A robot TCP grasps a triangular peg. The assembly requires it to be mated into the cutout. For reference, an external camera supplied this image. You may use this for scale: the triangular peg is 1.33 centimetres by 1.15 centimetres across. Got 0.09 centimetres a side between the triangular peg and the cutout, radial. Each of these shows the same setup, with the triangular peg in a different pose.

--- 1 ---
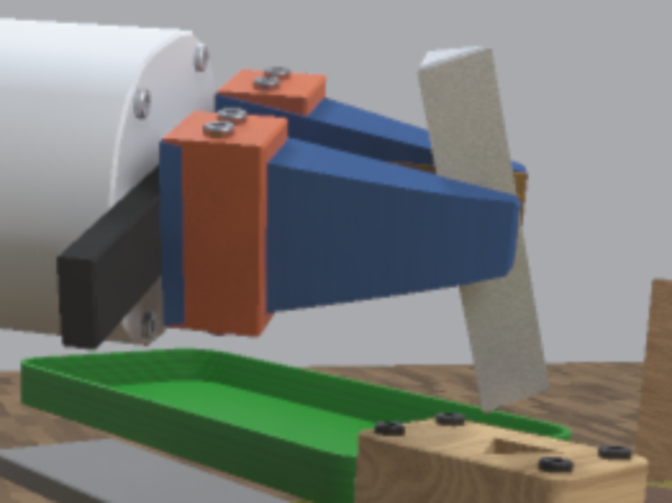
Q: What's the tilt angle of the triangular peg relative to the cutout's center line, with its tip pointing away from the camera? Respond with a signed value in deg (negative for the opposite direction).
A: 16
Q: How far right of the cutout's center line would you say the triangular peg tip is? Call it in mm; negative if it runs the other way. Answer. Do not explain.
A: -2.0

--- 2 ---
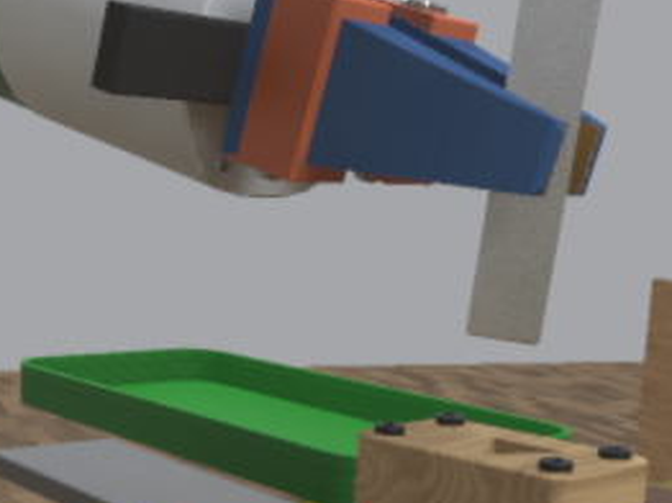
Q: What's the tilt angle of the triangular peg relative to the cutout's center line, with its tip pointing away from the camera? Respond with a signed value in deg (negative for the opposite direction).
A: 4
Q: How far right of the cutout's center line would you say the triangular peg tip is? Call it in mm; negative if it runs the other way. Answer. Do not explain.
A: -3.8

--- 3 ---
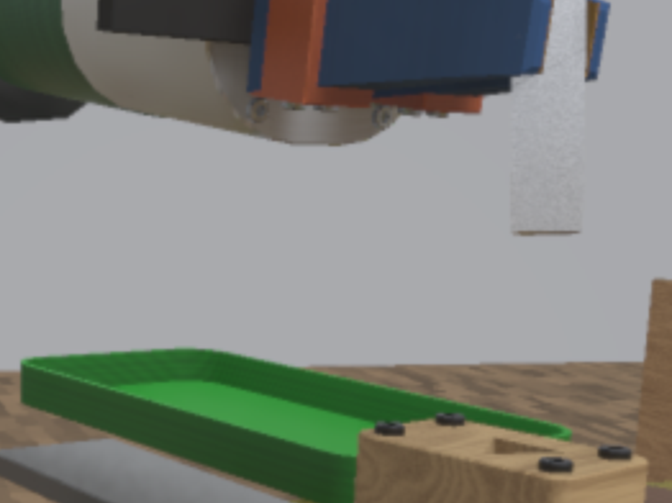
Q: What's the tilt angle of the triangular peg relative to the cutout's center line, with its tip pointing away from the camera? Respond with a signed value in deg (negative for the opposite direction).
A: -3
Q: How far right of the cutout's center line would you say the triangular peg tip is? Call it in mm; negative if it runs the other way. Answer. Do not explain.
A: 1.2

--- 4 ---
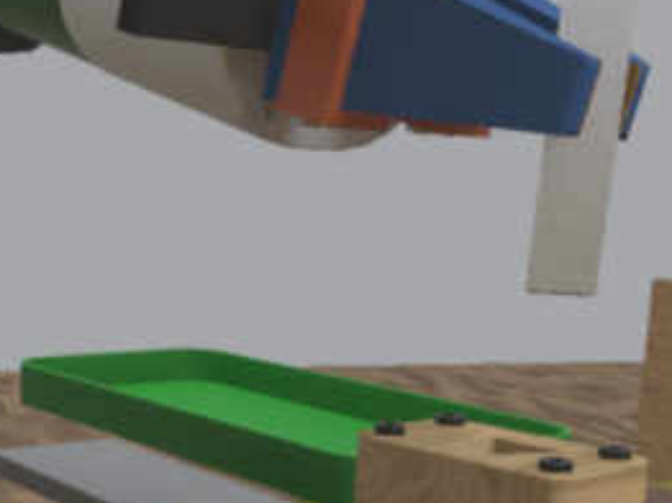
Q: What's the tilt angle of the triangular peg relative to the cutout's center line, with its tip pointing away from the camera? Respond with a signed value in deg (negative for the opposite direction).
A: 1
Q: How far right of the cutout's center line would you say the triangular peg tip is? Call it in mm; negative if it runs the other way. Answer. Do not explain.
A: 4.1

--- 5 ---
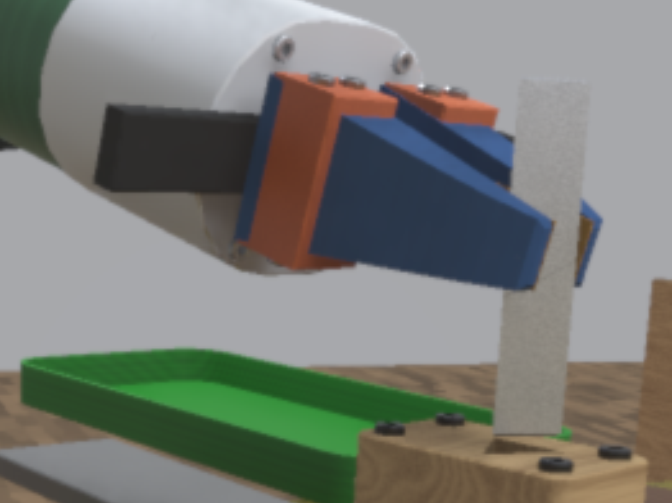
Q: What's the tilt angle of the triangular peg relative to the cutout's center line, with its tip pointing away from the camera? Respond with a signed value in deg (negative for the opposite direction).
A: 0
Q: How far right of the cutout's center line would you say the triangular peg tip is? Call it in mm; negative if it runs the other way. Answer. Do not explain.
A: 0.4

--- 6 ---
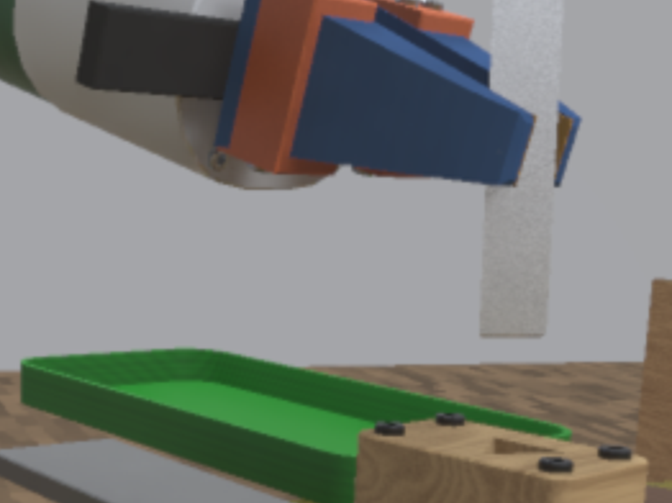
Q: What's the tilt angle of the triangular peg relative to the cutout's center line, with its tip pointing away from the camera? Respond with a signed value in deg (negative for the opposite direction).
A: -2
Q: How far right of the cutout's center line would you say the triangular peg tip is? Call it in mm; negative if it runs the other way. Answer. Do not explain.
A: -3.5

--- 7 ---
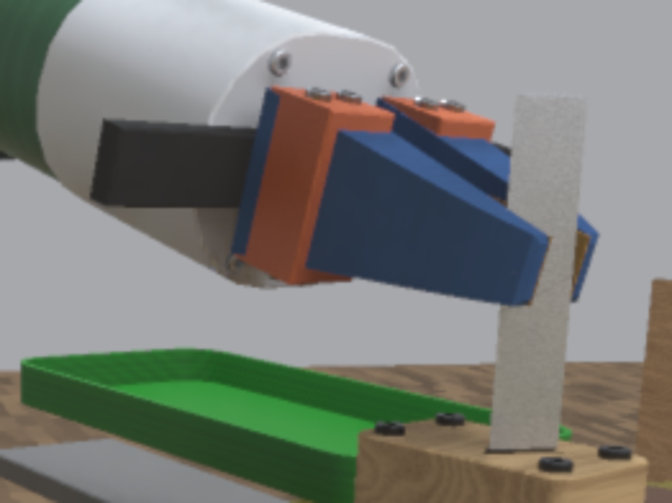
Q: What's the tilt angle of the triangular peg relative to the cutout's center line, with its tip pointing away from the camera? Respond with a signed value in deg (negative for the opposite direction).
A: 0
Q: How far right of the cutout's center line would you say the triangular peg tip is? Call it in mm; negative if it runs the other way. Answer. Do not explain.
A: 0.0

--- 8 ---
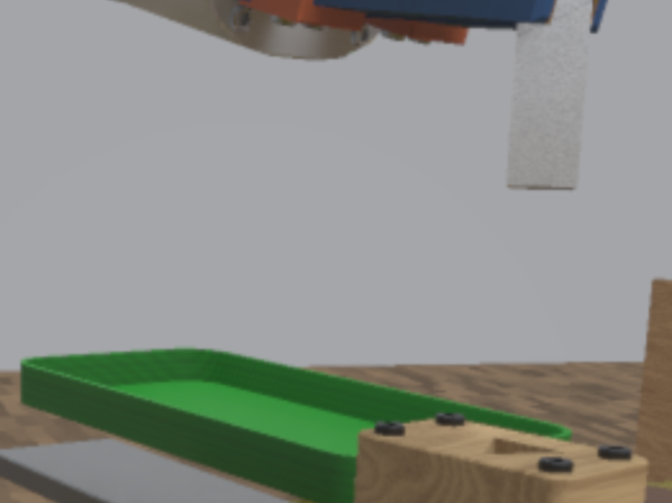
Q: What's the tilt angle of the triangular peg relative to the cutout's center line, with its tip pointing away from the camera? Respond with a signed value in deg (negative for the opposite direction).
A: 0
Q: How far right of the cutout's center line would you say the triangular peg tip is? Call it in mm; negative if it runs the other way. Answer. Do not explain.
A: -0.5
